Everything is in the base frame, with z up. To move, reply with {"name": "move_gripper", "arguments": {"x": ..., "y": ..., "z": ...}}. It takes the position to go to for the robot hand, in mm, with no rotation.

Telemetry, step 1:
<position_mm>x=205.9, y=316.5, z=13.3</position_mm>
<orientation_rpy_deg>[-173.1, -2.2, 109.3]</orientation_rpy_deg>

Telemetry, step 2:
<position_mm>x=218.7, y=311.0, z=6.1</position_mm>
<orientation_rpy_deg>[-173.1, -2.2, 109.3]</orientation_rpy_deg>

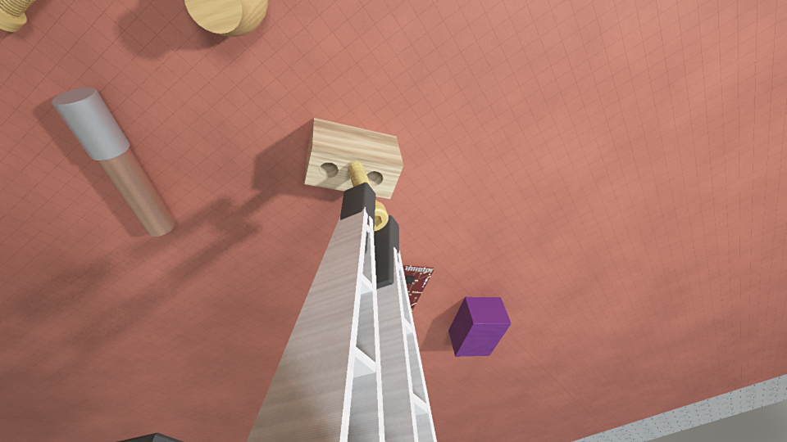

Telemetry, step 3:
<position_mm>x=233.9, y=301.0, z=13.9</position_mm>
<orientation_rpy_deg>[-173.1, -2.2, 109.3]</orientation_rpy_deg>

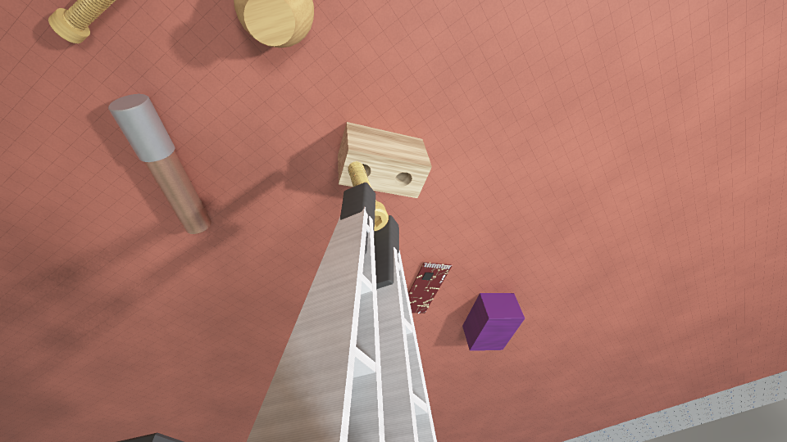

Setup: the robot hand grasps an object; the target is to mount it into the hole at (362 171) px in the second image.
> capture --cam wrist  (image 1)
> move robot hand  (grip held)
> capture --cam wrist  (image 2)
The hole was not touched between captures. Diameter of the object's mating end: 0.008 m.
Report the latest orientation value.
[-173.1, -2.2, 109.3]
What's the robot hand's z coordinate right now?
13.9
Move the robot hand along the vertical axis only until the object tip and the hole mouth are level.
{"name": "move_gripper", "arguments": {"x": 233.9, "y": 301.0, "z": 5.5}}
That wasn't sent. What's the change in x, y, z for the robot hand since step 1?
x=28.0, y=-15.5, z=0.6
